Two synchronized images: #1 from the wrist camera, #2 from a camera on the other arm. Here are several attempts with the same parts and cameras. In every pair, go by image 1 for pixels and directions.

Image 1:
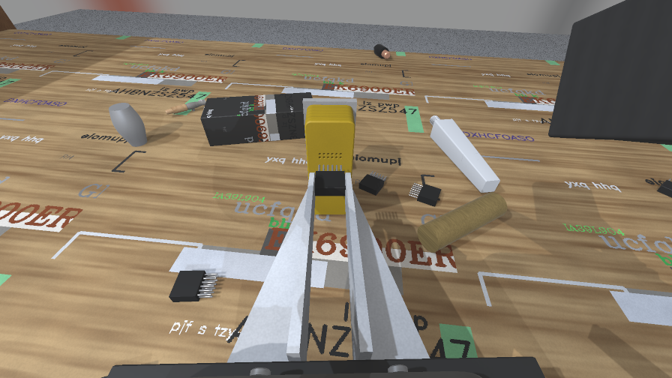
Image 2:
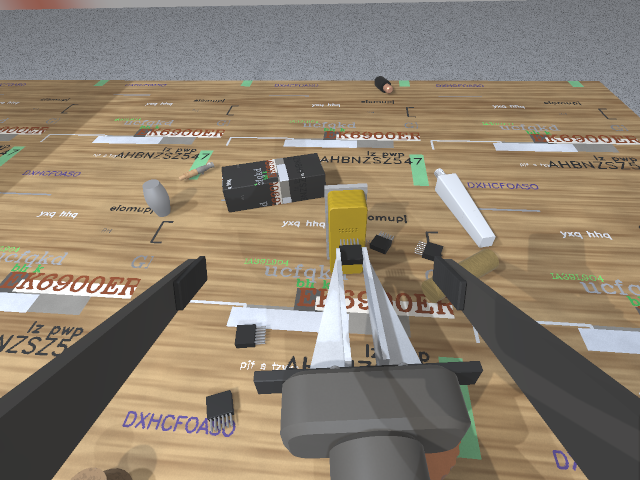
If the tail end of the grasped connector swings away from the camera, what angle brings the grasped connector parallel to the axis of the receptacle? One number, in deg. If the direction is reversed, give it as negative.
1
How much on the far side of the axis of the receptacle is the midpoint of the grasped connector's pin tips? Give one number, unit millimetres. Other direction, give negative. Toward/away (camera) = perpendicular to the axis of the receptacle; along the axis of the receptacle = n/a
1.5
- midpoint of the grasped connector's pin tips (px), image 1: x=330, y=167
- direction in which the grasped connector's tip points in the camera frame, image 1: [-0.03, -0.67, 0.74]

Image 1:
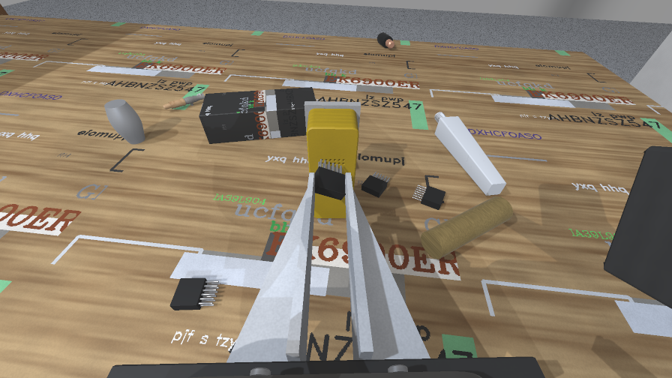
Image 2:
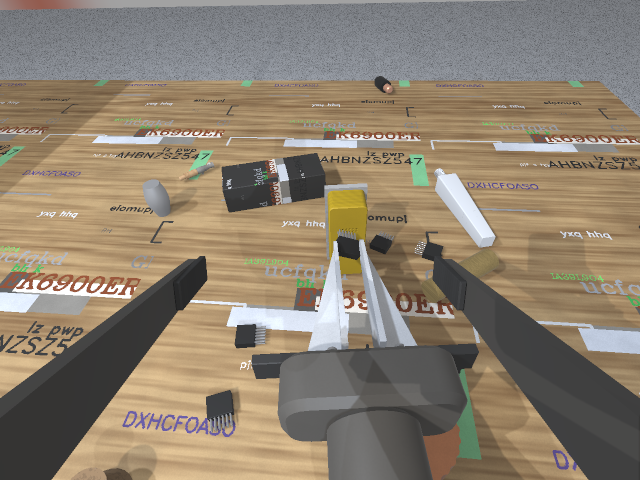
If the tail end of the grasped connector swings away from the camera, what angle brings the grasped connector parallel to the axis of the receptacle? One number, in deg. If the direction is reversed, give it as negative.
-6
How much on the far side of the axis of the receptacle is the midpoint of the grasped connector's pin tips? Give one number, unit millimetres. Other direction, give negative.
-0.3
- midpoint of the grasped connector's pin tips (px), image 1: x=330, y=164
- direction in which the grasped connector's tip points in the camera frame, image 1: [-0.02, -0.78, 0.62]

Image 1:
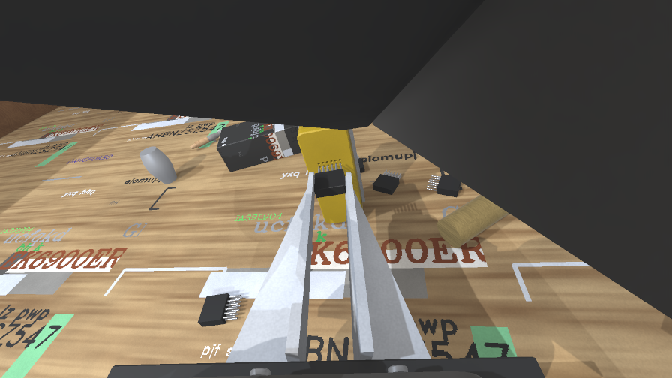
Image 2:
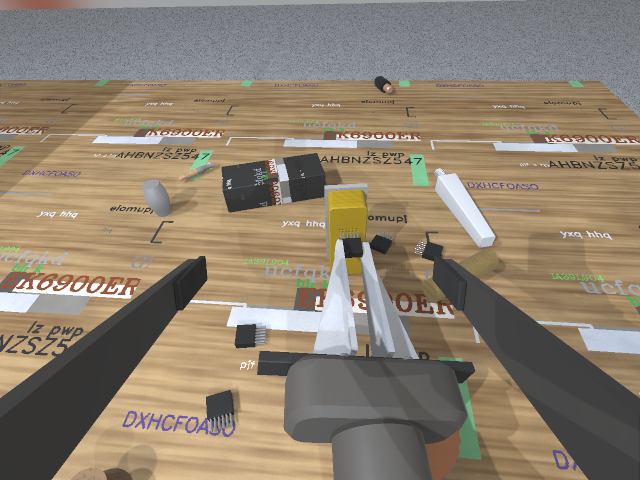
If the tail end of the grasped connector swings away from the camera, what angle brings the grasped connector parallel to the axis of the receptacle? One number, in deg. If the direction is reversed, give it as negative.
0
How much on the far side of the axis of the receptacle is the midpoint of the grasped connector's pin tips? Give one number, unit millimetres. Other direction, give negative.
-0.1
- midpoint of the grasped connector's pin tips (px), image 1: x=330, y=167
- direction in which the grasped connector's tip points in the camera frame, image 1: [-0.03, -0.67, 0.74]

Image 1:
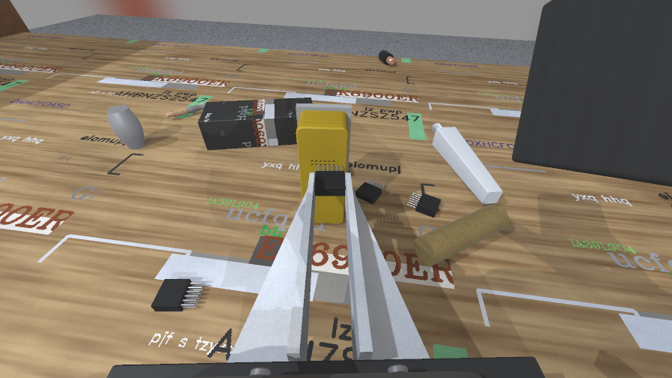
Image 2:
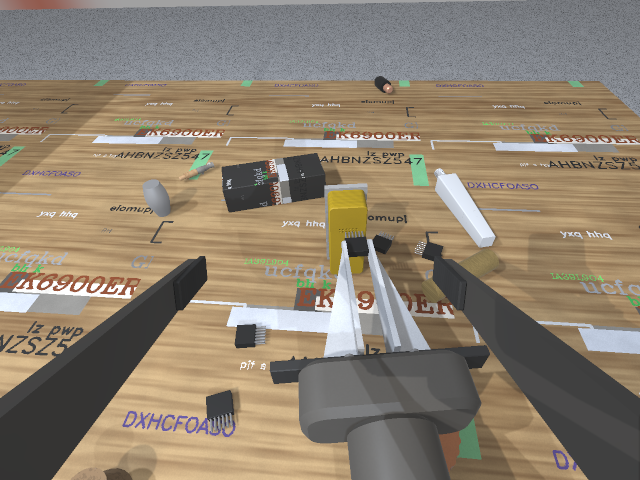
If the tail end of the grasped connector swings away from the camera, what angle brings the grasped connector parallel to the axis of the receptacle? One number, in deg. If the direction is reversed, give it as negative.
0
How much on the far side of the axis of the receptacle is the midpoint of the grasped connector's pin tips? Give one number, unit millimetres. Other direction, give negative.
1.5
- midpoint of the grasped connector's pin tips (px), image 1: x=330, y=167
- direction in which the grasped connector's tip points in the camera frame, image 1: [-0.03, -0.67, 0.74]

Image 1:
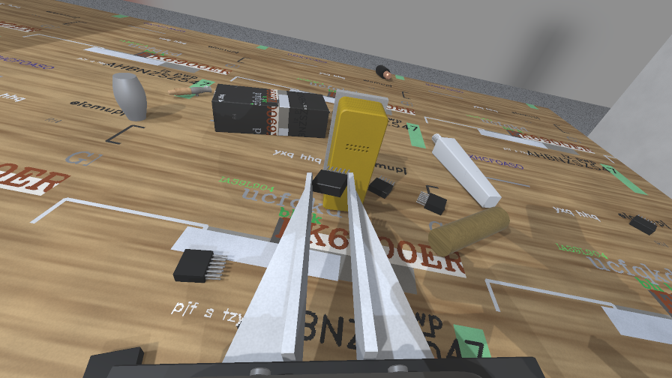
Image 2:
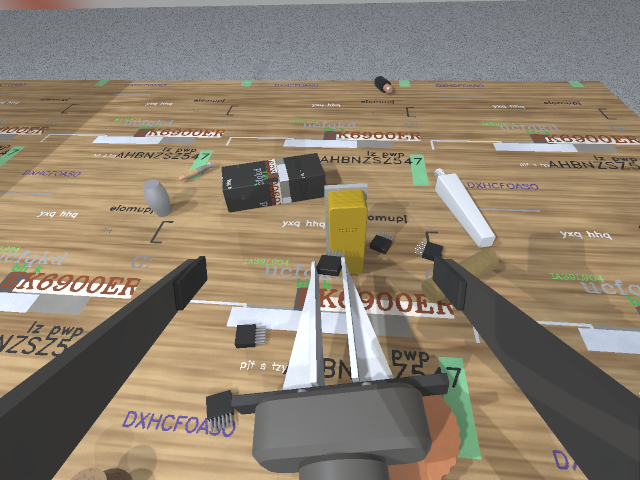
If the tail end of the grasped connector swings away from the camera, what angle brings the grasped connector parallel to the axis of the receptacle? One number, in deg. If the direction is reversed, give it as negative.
7
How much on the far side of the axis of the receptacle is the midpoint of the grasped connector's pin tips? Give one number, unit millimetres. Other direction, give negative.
5.6
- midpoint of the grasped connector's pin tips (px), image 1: x=338, y=170
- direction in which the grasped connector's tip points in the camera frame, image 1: [0.31, -0.54, 0.79]

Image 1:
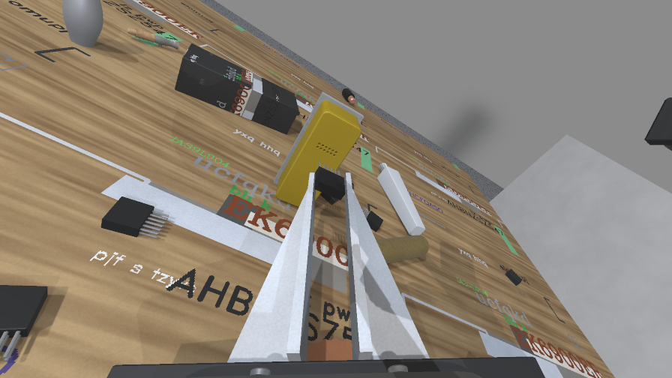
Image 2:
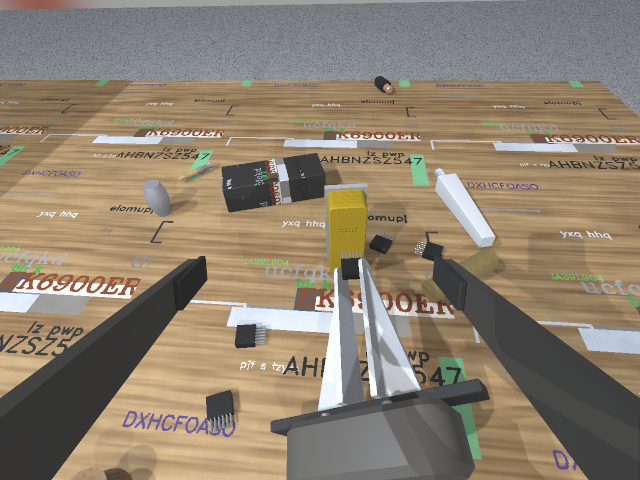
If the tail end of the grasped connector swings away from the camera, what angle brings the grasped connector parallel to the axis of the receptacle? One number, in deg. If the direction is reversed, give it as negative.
0
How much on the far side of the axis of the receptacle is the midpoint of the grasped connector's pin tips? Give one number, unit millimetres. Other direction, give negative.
0.0
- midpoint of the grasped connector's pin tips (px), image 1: x=328, y=168
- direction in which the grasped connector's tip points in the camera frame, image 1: [-0.08, -0.61, 0.79]
